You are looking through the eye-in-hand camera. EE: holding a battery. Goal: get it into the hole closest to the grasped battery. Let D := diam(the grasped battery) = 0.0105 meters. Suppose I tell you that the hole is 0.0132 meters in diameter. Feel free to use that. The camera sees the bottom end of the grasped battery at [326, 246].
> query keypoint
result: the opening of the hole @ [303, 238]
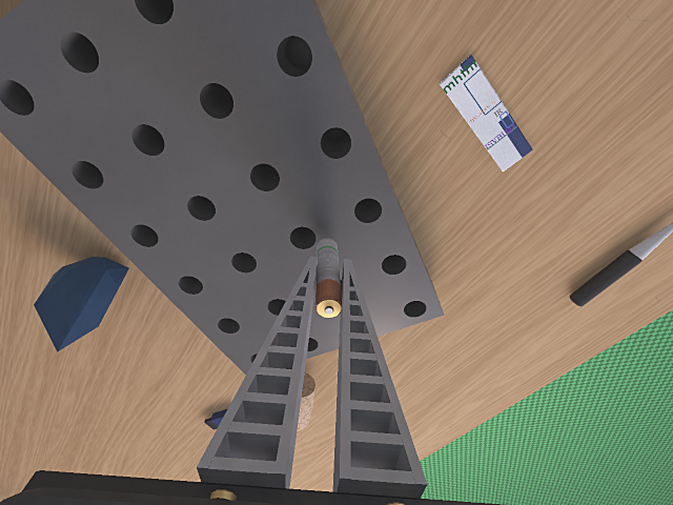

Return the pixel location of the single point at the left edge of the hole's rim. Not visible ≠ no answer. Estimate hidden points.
[289, 236]

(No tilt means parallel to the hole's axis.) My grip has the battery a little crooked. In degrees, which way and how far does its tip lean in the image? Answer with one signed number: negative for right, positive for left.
2°

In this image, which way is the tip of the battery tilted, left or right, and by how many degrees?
Left, 2 degrees

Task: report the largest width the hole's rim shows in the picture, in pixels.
26 px

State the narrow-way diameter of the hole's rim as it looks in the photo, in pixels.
22 px

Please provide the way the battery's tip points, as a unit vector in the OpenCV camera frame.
[-0.04, -0.57, 0.82]

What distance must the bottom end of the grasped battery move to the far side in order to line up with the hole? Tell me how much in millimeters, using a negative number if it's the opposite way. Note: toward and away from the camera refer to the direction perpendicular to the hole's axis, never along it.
0

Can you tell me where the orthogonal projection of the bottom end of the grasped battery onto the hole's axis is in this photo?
[302, 243]

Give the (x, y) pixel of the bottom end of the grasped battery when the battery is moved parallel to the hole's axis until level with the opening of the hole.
[327, 241]

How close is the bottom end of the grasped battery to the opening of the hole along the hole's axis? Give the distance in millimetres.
5 mm

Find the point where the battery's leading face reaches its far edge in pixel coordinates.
[325, 254]

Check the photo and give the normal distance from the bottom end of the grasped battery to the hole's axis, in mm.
12 mm
